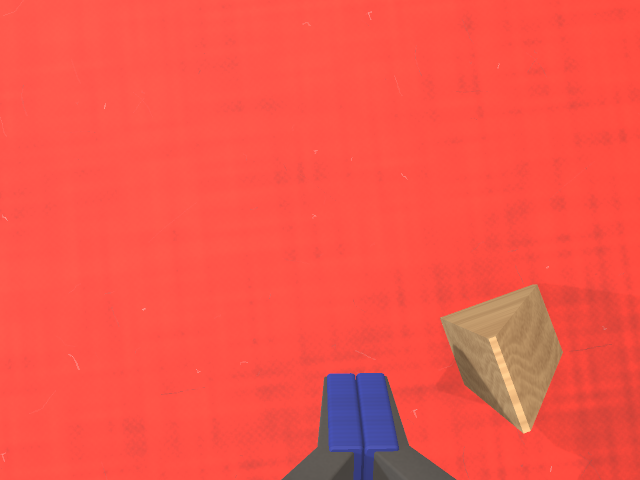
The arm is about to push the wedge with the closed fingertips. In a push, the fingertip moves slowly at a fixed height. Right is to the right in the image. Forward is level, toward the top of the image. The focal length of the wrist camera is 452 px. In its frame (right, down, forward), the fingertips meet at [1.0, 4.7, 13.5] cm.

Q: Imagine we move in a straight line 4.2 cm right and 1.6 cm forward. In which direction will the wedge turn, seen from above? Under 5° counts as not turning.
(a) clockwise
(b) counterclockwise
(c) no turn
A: a

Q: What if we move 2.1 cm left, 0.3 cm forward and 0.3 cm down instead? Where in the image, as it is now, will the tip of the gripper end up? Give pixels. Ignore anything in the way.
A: [285, 385]

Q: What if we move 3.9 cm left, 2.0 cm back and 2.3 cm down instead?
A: [237, 436]

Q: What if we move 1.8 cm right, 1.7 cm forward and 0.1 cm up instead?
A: [415, 341]

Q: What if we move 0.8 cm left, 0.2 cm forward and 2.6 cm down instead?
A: [325, 371]
